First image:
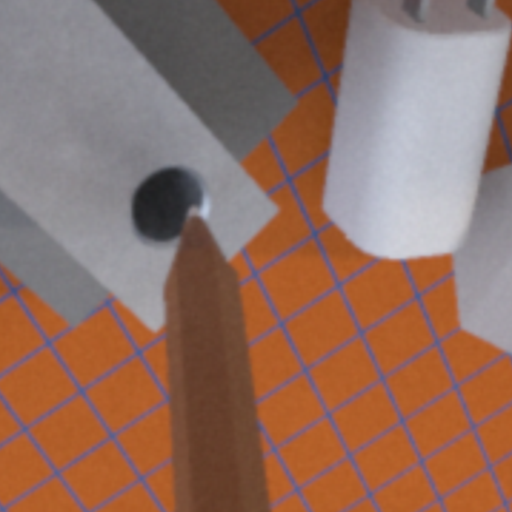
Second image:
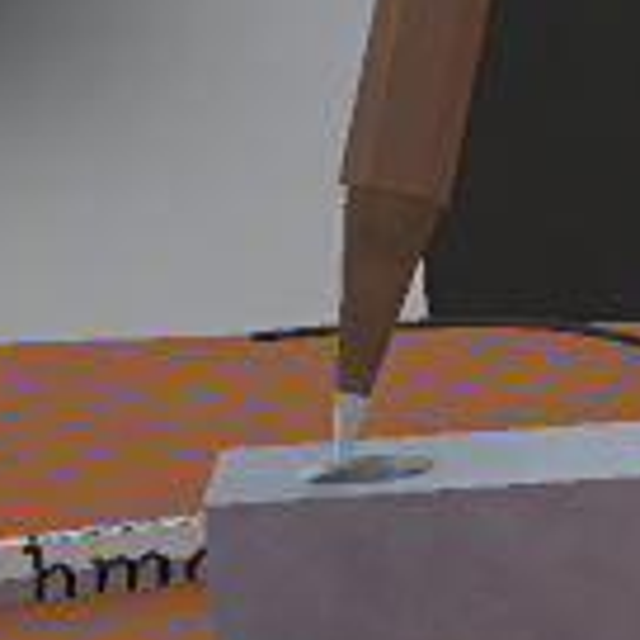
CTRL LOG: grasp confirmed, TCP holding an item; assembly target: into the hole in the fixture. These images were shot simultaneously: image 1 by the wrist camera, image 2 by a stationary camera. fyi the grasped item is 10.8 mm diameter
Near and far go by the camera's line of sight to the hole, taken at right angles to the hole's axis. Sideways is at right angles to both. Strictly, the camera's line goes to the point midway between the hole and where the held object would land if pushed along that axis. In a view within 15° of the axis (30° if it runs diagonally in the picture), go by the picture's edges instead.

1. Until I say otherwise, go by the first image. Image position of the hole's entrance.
(169,207)
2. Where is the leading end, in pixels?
(193,208)
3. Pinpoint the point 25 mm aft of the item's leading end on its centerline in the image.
(200,278)
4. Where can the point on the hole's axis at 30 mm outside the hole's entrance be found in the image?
(242,300)
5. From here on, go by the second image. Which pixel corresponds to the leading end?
(338,463)
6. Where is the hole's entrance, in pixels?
(366,469)
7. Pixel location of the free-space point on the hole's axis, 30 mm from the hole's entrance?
(345,151)
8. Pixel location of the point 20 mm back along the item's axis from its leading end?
(381,251)
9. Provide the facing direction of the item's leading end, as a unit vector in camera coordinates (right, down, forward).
[-0.20, 0.96, -0.20]
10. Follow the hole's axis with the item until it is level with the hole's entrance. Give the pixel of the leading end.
(339,476)
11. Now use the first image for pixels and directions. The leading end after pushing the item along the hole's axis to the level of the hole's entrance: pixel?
(190,205)
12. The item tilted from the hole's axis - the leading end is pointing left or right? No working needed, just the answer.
Right
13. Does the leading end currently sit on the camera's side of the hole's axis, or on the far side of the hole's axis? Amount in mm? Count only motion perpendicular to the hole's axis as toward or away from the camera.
Far side, 2.2 mm
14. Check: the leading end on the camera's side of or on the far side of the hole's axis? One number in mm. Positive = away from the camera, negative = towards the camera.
2.2
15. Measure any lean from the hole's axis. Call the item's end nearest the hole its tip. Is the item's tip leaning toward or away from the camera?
It's leaning away from the camera.
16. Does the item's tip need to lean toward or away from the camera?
It needs to lean toward the camera.
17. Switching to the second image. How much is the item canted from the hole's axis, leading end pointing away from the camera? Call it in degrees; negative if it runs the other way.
-11
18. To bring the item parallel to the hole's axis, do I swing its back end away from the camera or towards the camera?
Towards
